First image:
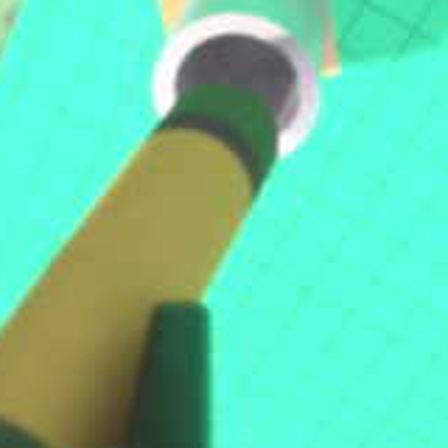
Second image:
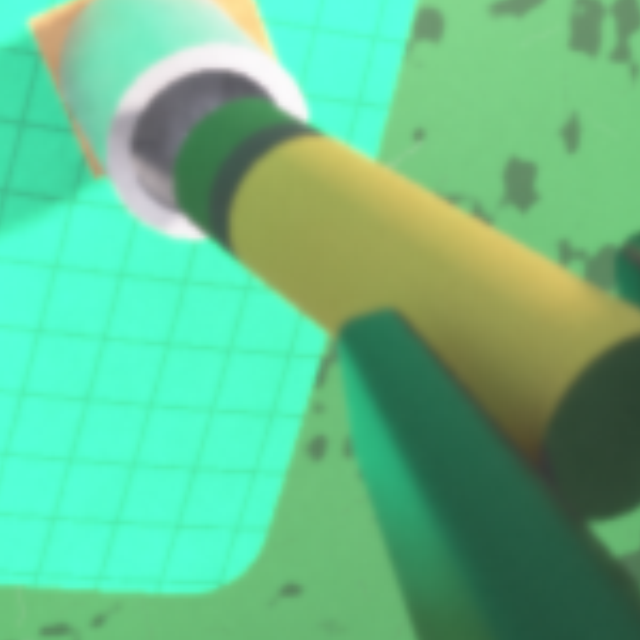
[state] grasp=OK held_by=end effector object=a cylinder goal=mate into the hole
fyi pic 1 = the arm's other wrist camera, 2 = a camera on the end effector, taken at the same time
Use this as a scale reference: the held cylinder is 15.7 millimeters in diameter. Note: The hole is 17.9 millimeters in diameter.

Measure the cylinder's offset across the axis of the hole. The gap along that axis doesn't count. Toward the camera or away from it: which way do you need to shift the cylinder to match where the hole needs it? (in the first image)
Toward
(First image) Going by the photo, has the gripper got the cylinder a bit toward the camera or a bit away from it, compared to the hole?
A bit away from the camera, 1.2 mm.
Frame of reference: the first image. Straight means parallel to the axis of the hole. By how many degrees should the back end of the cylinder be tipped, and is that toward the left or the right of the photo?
9°, toward the right.
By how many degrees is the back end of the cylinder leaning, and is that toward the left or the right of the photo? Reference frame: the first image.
9°, toward the left.
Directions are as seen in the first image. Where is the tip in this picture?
(221, 137)
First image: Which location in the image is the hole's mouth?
(236, 92)
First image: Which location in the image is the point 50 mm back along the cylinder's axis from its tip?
(73, 365)
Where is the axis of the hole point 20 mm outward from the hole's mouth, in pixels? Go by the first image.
(218, 158)
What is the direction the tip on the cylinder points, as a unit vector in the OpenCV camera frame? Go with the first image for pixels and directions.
[0.26, -0.52, 0.81]
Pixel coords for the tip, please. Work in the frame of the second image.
(241, 169)
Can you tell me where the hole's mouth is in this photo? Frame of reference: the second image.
(208, 143)
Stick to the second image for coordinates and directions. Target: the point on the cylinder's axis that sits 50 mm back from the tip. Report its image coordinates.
(503, 346)
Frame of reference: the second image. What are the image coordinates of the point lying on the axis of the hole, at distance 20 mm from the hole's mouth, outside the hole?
(258, 208)
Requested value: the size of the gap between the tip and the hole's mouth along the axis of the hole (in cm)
1.20 cm
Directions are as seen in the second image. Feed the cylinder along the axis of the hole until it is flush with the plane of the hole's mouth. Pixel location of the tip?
(212, 132)
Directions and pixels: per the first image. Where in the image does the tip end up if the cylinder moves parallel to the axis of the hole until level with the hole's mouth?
(232, 99)
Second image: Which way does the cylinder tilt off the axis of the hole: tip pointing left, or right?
Left
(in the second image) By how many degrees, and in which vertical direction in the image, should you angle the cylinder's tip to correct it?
2° up
